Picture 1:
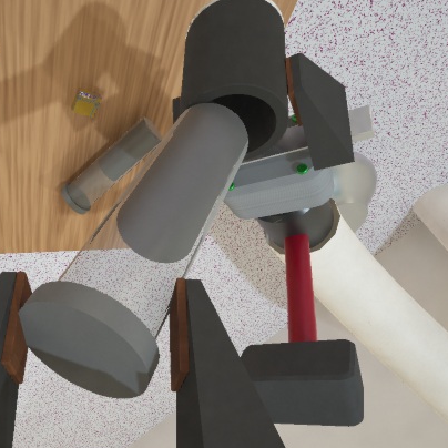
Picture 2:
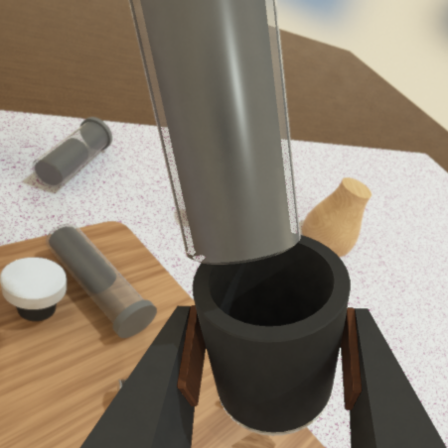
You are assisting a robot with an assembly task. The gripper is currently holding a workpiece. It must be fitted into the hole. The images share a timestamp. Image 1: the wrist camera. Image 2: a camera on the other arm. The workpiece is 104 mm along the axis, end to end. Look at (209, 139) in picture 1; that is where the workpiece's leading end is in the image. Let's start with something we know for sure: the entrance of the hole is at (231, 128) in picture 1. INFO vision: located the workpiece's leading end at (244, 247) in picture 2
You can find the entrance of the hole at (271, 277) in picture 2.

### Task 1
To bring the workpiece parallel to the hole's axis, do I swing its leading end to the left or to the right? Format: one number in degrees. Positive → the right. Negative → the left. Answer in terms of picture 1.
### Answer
-15
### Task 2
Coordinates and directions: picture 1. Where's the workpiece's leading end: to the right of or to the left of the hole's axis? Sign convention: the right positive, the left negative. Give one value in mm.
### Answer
-7.8
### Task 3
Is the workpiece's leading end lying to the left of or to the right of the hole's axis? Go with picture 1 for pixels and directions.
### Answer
left
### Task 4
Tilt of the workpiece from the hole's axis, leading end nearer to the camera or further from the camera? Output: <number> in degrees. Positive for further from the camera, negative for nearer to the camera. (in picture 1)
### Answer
20
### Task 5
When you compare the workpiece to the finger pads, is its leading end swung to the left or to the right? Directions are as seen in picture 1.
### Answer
right
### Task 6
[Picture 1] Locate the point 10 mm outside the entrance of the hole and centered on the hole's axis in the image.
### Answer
(231, 148)
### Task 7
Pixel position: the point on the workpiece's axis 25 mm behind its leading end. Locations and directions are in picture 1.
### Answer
(188, 174)
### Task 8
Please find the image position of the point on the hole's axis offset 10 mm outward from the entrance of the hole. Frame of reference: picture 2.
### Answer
(270, 247)
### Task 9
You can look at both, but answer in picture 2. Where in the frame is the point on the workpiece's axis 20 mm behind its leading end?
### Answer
(230, 164)
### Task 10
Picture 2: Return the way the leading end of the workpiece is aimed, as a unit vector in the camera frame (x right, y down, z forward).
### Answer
[0.13, 0.91, 0.39]
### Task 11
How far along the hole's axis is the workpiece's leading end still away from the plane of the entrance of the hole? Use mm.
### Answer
6.5 mm
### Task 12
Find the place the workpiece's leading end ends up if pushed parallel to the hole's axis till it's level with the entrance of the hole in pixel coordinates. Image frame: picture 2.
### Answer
(246, 267)
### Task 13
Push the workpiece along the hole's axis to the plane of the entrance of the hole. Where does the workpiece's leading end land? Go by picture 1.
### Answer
(210, 126)
